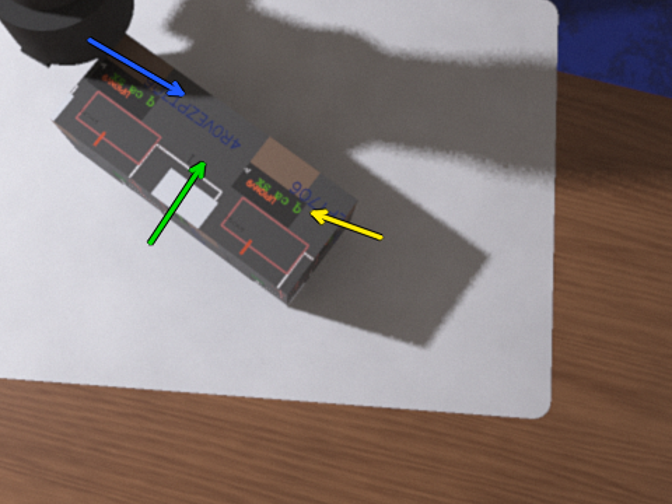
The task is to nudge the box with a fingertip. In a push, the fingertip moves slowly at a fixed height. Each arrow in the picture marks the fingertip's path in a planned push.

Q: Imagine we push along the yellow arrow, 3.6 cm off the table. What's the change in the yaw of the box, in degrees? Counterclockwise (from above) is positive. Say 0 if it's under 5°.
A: 0
